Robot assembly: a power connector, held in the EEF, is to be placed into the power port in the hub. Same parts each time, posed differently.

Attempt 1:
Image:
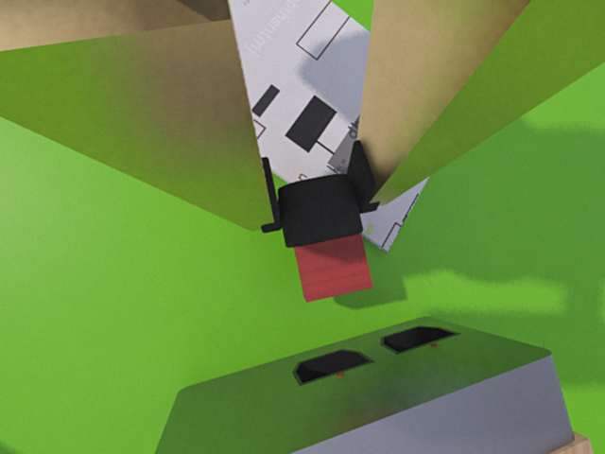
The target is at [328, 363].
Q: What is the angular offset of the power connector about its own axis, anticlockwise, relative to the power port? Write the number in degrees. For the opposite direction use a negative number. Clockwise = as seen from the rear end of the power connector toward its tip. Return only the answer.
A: -9

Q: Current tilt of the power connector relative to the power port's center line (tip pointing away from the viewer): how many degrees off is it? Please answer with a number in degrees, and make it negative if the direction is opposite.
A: 0

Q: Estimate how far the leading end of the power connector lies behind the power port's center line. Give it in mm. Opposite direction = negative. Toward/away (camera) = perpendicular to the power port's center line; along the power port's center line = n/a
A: -0.1

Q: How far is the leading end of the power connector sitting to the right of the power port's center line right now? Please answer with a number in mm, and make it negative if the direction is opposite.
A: +6.5
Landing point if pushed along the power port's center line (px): [350, 359]
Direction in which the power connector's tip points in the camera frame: [0.20, 0.98, -0.09]
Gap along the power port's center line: 20.4 mm

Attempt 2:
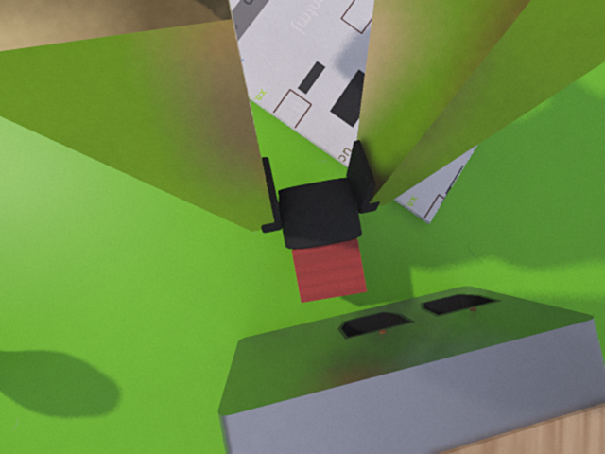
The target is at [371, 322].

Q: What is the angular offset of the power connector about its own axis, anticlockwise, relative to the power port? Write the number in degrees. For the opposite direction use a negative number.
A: -10

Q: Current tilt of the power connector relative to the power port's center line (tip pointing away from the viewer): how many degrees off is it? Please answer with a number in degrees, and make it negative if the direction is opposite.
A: +5

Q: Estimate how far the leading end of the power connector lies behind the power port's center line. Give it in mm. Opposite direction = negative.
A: -5.1

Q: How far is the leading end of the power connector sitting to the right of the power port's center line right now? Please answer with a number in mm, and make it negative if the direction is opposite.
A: -10.2
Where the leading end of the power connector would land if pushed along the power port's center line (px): [341, 333]
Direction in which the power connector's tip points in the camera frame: [0.18, 0.98, 0.04]
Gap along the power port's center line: 13.5 mm

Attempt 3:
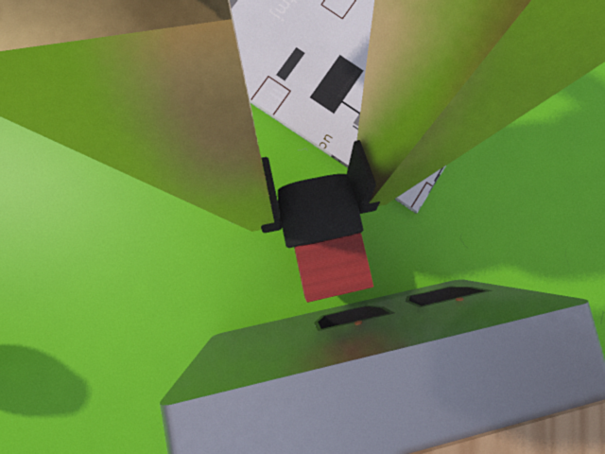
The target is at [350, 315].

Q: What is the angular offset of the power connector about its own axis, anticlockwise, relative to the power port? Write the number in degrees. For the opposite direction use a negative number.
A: 0

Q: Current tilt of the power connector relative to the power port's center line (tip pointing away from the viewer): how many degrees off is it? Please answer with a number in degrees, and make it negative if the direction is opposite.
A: 0

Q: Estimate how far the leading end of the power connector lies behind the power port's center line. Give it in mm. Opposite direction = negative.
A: -0.5

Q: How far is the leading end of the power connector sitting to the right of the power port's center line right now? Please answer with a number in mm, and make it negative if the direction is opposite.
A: -2.7
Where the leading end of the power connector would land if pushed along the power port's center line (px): [341, 317]
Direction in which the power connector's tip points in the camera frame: [0.21, 0.97, -0.09]
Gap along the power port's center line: 7.9 mm

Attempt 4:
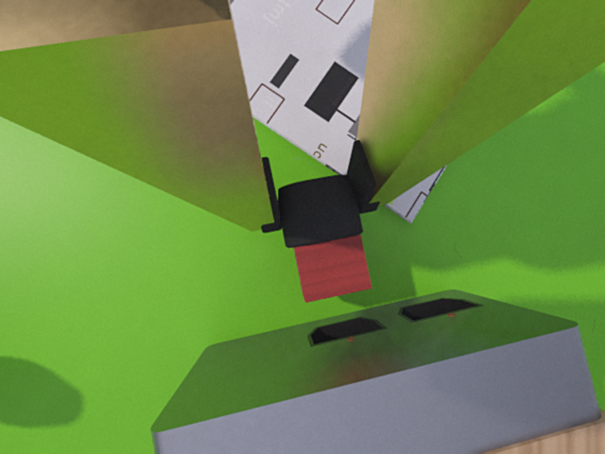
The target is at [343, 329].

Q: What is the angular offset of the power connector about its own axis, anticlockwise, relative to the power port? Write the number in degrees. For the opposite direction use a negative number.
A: 0

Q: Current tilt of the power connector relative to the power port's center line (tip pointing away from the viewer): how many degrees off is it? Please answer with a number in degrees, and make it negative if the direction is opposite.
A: 0

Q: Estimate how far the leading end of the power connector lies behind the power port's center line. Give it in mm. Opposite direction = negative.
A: 0.0

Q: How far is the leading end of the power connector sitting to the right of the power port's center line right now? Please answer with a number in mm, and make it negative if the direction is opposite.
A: -0.2
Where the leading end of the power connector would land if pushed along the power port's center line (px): [342, 329]
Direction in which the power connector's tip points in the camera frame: [0.19, 0.98, -0.06]
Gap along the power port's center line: 11.5 mm
